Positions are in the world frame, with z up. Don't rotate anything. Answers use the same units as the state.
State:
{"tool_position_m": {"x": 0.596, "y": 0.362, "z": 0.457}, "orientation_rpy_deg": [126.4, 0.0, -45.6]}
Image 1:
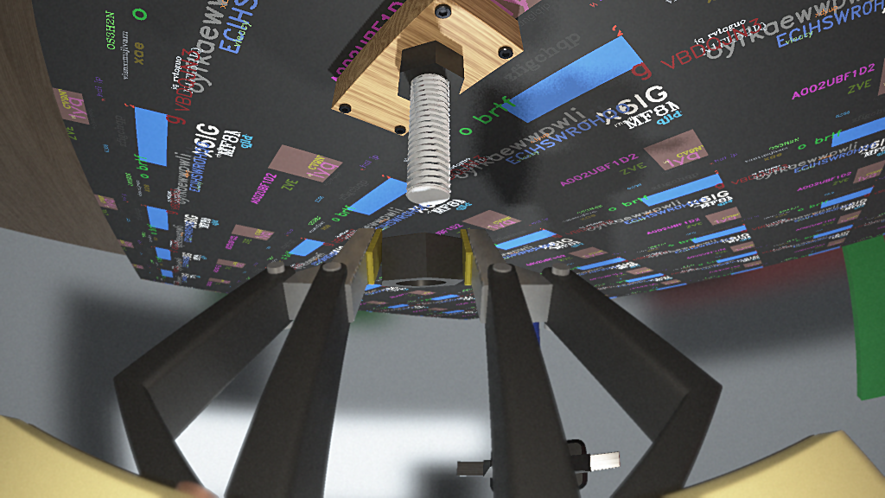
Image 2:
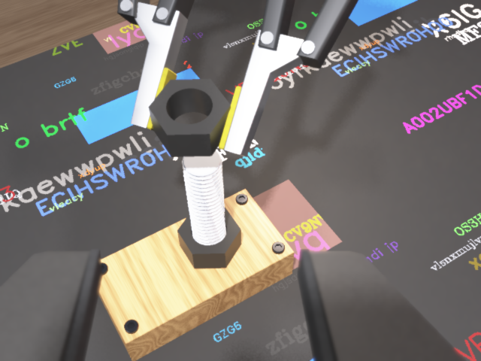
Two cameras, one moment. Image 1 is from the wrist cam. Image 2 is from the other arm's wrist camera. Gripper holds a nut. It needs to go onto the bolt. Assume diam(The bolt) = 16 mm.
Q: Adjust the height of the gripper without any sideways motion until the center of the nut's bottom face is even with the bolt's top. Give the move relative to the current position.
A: {"x": 0.000, "y": 0.000, "z": -0.017}
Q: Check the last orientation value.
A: [126.4, 0.0, -45.6]
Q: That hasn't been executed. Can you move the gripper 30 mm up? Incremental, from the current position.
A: {"x": 0.000, "y": 0.000, "z": 0.030}
